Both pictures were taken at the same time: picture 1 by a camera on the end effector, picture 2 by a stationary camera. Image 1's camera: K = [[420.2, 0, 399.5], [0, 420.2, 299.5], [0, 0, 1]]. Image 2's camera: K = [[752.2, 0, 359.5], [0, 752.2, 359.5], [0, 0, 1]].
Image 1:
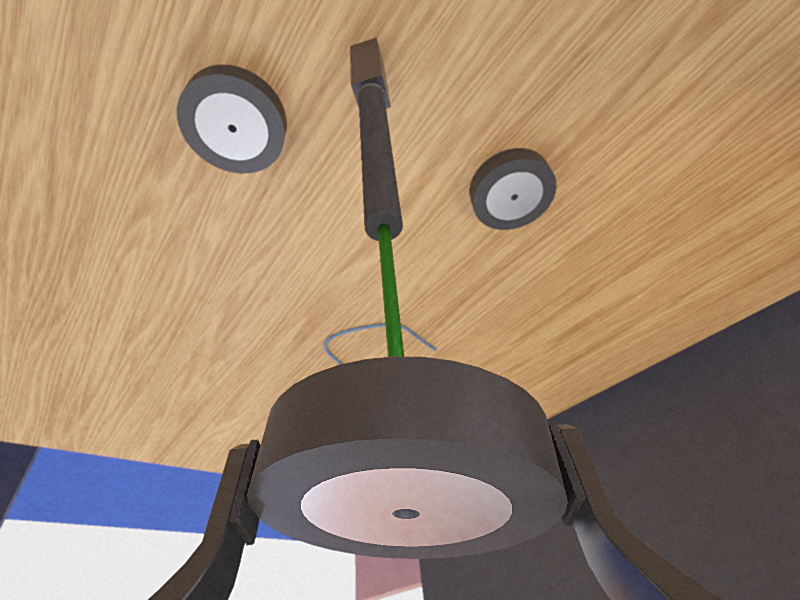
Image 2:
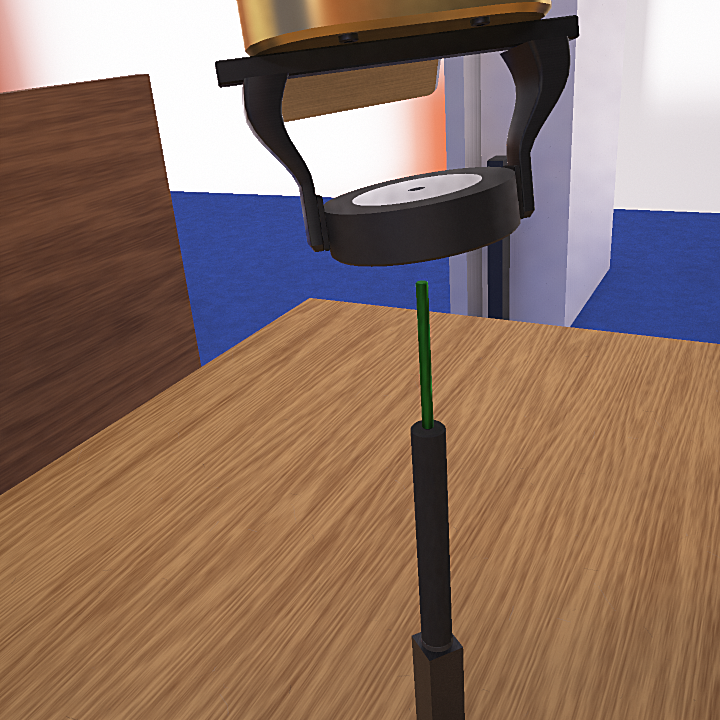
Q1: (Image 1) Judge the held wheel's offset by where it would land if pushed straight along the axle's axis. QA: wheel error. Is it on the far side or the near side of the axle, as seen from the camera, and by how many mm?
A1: Far side, 2.8 mm

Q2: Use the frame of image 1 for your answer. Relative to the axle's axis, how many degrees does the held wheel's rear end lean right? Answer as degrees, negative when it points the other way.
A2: -6

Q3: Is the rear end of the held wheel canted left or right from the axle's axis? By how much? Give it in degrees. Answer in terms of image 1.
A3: 6° left

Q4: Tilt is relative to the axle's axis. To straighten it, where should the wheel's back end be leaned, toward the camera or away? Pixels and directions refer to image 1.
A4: It should be leaned away from the camera.

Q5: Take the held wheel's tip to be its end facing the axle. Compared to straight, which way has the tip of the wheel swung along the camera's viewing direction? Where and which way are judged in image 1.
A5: Away from the camera
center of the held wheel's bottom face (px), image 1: [406, 438]
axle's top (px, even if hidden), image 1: [397, 371]
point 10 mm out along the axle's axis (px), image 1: [401, 413]
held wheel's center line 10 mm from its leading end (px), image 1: [406, 489]
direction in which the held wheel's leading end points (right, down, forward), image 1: [0.02, -0.70, 0.72]
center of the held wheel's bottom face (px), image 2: [424, 238]
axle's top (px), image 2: [421, 282]
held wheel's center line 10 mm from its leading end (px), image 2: [418, 204]
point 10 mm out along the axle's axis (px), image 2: [420, 249]
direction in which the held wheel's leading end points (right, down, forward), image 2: [0.19, 0.92, 0.36]
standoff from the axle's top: 14.1 mm
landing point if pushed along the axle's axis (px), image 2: [426, 284]
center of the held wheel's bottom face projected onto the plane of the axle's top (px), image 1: [400, 378]
